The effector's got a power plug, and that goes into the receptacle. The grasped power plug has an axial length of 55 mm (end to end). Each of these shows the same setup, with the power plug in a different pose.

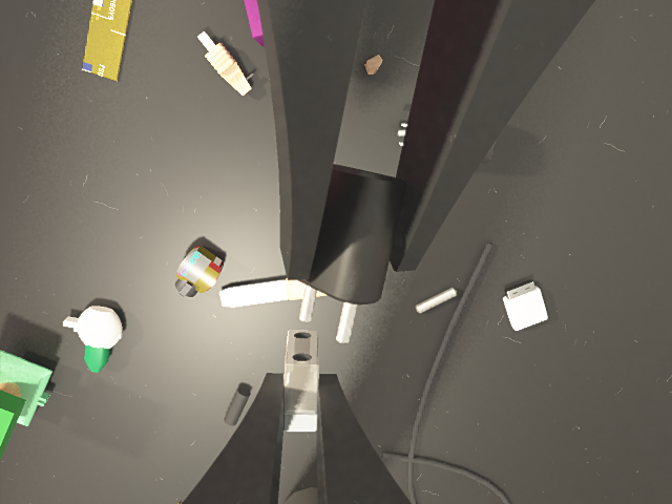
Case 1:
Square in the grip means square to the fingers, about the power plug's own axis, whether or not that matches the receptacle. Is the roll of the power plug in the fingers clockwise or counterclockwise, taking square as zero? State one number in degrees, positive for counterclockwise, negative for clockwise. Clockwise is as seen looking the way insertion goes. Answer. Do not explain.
28

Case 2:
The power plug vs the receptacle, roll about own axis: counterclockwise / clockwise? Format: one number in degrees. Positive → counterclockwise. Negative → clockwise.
41

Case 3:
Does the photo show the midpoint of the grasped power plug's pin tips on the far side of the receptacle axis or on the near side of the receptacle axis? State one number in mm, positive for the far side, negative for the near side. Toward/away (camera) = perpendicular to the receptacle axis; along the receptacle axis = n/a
-1

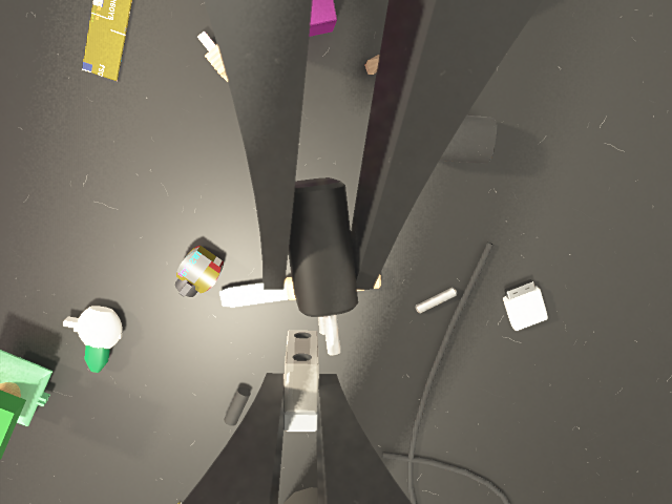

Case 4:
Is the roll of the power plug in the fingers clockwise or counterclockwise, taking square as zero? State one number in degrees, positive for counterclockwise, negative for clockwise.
0

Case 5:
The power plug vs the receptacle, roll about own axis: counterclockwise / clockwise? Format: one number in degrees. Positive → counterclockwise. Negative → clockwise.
6

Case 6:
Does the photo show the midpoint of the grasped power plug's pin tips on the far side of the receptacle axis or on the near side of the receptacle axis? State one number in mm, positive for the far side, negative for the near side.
1

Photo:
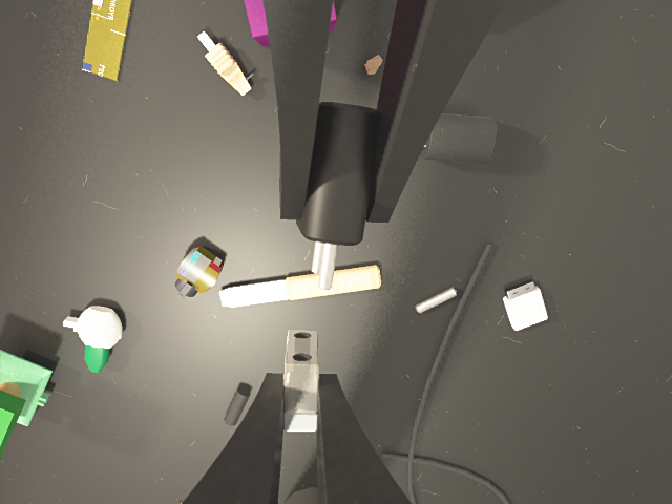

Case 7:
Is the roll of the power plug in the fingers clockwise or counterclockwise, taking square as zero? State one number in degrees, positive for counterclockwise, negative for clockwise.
0

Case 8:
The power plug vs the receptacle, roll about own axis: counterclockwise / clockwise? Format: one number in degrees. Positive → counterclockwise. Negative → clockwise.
6

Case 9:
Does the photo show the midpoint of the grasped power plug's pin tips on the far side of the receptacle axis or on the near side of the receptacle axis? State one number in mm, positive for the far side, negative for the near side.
-1

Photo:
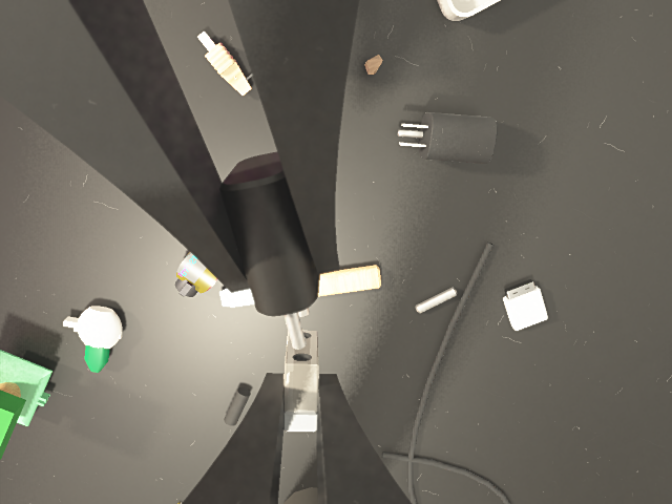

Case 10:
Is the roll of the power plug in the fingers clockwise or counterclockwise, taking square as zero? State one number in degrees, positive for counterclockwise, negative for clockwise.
-5

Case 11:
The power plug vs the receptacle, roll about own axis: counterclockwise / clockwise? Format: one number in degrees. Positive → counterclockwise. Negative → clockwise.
-5

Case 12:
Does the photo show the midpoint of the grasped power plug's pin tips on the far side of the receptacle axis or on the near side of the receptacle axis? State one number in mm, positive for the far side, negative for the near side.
-6

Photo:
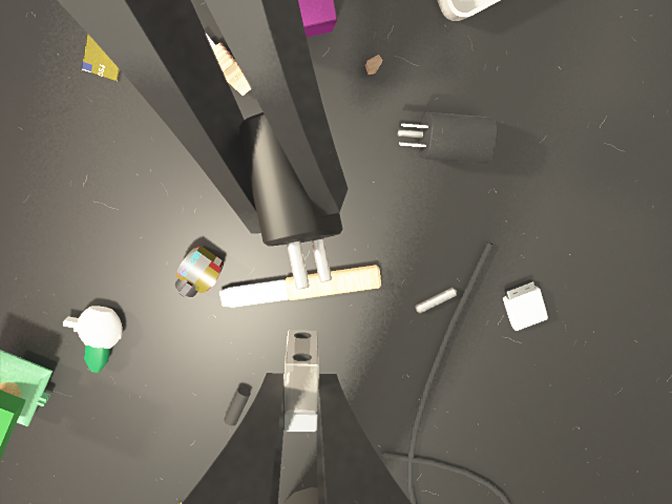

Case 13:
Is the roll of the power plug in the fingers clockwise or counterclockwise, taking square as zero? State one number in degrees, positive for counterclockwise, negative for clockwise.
0

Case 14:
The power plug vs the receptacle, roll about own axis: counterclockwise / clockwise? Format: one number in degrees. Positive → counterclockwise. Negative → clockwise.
-24

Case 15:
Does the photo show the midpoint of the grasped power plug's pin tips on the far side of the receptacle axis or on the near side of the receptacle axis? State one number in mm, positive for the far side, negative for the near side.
0

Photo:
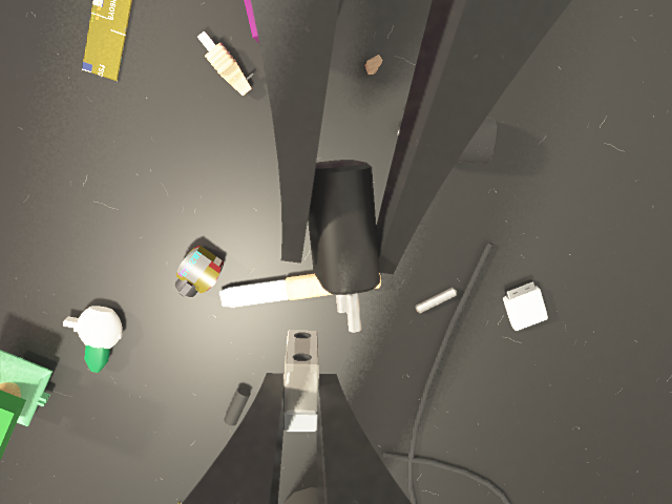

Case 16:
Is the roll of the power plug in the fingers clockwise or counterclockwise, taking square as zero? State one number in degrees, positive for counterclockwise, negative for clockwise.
8

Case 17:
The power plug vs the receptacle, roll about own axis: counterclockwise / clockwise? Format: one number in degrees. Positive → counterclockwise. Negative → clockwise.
8

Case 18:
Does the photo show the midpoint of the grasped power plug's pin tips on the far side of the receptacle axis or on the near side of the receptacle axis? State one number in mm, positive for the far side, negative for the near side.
7

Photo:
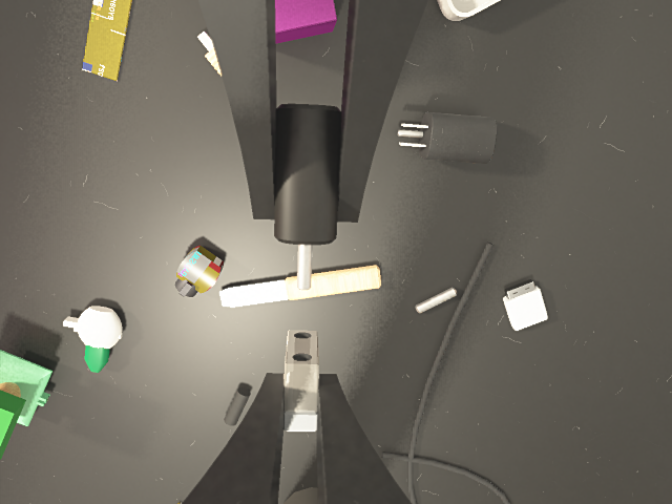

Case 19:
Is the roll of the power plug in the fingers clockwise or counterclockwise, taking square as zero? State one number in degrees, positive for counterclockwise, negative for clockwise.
0

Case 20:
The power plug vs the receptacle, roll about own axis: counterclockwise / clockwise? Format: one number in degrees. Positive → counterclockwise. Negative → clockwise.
0

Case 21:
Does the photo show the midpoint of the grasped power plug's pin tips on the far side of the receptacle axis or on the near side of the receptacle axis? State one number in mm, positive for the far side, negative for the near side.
0

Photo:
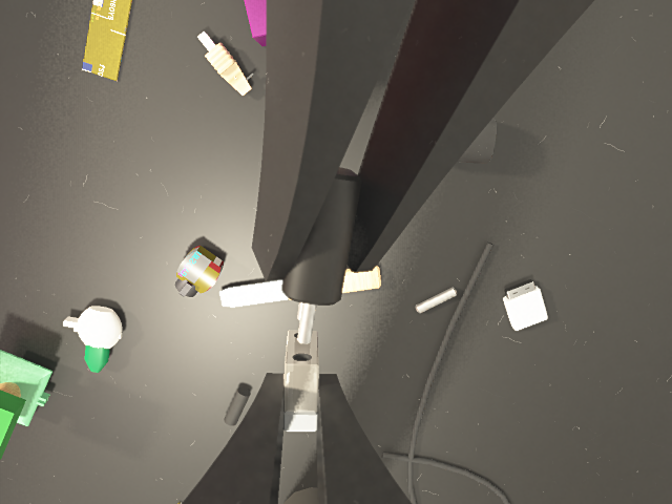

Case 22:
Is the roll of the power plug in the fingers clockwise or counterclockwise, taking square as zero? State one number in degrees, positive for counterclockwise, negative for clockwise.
-25

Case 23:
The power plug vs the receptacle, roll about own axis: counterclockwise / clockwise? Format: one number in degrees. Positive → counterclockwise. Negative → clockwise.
2

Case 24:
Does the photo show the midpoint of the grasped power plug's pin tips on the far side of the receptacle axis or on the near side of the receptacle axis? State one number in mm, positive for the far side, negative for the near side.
0
